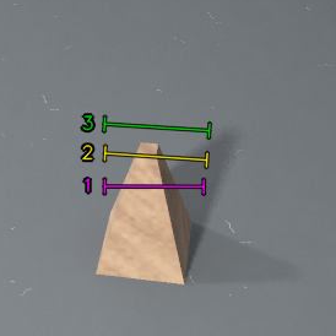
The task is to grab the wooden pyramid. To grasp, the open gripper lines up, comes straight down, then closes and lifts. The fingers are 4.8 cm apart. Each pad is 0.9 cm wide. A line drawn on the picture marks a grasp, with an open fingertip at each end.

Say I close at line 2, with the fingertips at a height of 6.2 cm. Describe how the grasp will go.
It's held firmly, and lifts cleanly.
